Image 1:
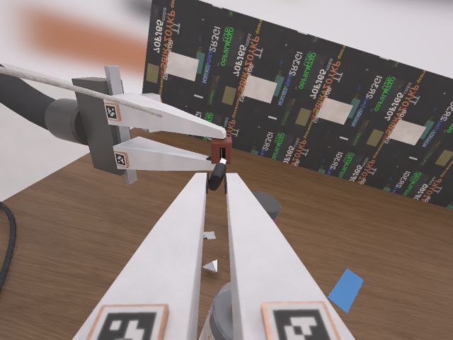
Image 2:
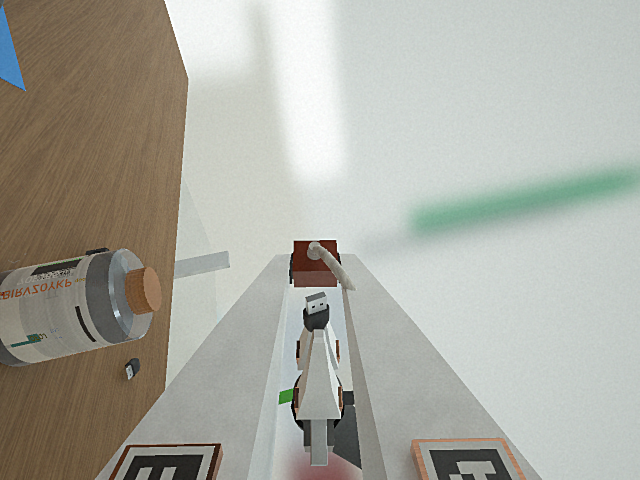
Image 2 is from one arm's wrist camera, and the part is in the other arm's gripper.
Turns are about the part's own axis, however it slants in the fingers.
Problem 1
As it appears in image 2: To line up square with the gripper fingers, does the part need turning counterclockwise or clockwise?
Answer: Clockwise
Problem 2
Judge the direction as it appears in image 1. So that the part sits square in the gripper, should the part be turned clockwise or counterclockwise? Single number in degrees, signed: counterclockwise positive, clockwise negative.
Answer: 21
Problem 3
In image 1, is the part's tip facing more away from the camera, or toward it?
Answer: Away
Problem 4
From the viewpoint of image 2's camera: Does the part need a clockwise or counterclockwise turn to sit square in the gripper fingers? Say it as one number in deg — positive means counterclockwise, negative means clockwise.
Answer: -21
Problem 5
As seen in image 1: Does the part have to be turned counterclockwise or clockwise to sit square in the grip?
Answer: Counterclockwise
